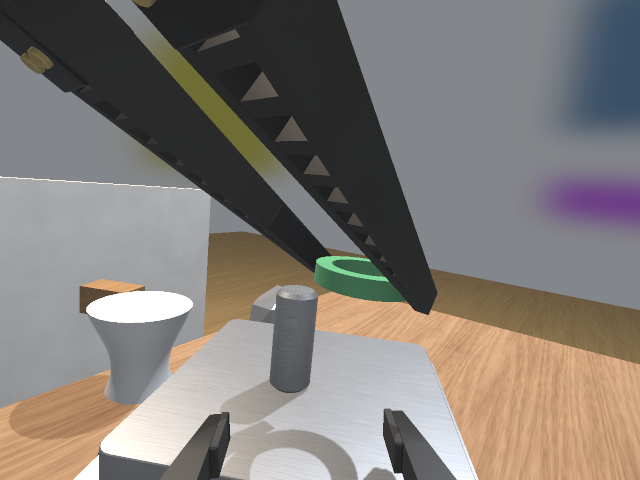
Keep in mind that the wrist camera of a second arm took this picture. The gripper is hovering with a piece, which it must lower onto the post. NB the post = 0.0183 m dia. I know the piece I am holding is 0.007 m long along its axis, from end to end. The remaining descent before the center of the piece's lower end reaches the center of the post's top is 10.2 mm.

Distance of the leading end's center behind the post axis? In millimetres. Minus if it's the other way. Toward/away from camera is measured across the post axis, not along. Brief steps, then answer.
Leading end at (364, 285), post at (297, 289)
Gap along the axis ≈ 10.2 mm
Pushed straight on, it lands at (361, 311)
Its miss has a component of 15.3 px toward the viewer
Scale that way ≈ 0.74 px/mm
Offset = 15.3 / 0.74 = 20.7 mm
=> -20.7

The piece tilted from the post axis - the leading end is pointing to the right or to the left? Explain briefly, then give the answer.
Leading end at (364, 285)
10 mm back along its center line: (368, 259)
If it were straight, that would be at (367, 259)
The difference has a component of 1.0 px to the right
At about 2.72 px/mm, that's 1.0 / 2.72 = 0.4 mm
Its tail end leans asin(0.4 / 10) = 2° that way, so its leading end points to the left
=> left

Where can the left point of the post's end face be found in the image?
(281, 287)

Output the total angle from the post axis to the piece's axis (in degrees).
2
